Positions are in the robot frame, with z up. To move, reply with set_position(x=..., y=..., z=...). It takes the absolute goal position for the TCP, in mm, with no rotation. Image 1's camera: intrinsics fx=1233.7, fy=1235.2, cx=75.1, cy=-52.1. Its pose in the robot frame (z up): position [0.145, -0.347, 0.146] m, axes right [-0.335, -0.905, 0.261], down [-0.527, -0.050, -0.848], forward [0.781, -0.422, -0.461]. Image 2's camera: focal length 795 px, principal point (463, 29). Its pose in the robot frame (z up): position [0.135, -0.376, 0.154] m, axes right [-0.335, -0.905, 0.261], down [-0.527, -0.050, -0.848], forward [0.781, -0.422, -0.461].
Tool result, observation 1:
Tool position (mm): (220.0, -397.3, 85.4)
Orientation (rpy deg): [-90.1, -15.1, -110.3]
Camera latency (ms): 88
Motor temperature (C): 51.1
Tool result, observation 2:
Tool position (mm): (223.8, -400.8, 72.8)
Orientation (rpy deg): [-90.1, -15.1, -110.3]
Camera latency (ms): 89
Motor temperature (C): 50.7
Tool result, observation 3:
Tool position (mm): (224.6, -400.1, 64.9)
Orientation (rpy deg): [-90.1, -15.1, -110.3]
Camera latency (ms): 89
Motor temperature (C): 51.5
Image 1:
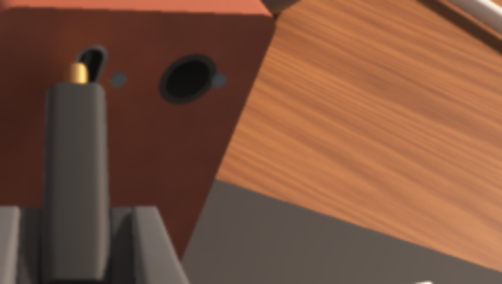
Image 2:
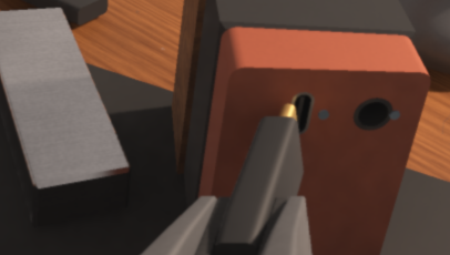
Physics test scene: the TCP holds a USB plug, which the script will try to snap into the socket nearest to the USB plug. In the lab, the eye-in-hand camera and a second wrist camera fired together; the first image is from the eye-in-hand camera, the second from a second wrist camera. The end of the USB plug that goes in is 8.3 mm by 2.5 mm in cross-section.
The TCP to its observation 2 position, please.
set_position(x=223.8, y=-400.8, z=72.8)
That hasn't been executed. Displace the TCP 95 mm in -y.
set_position(x=224.6, y=-495.1, z=64.9)
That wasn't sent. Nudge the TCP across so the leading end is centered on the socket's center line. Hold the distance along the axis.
set_position(x=224.6, y=-402.4, z=64.6)
